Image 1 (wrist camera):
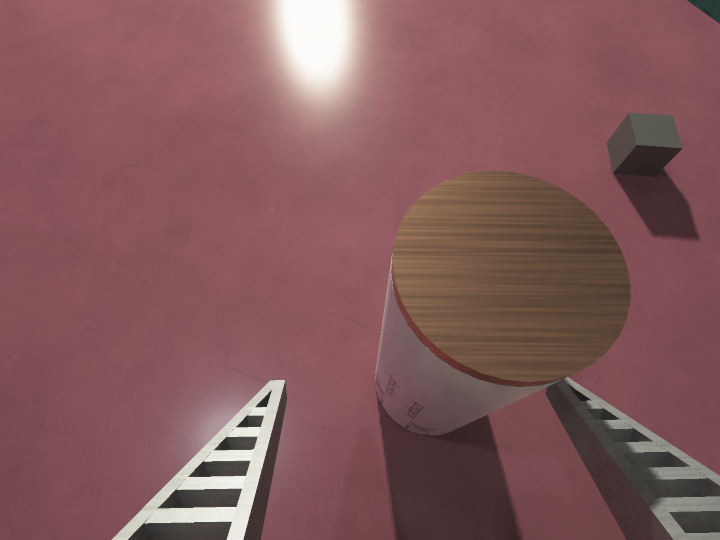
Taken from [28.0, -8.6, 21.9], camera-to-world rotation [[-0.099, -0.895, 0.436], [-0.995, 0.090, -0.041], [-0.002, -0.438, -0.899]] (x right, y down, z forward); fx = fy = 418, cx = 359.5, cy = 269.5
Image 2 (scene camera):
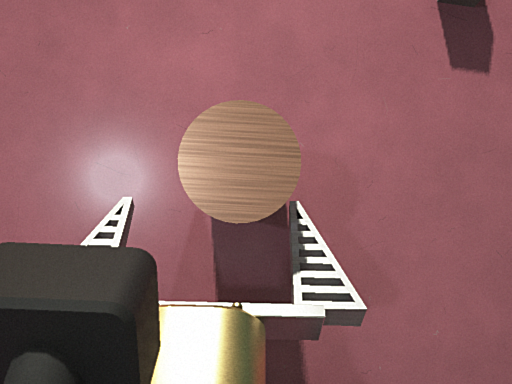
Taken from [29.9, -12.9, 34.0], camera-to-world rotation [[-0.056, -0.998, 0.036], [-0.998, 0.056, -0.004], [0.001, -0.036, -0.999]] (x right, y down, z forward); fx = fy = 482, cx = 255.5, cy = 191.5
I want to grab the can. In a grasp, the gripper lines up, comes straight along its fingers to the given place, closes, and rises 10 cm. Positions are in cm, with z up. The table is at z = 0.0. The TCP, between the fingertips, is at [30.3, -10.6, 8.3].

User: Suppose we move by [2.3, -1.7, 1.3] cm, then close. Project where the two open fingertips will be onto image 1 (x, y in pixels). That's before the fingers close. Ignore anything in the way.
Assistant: [332, 301] and [595, 297]

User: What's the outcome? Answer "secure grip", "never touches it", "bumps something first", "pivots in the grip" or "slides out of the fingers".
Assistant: secure grip

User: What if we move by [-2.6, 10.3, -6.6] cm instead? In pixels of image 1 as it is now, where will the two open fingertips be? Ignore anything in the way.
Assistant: [67, 504] and [264, 500]

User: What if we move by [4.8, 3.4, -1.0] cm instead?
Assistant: [198, 275] and [414, 271]

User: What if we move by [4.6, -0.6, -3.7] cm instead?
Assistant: [310, 297] and [496, 293]
